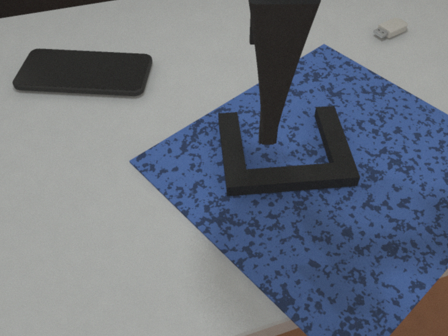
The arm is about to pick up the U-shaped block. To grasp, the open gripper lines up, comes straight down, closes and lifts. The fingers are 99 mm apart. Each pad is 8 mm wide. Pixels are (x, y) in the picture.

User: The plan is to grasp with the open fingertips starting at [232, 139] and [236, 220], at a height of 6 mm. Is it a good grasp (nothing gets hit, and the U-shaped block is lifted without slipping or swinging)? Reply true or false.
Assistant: false
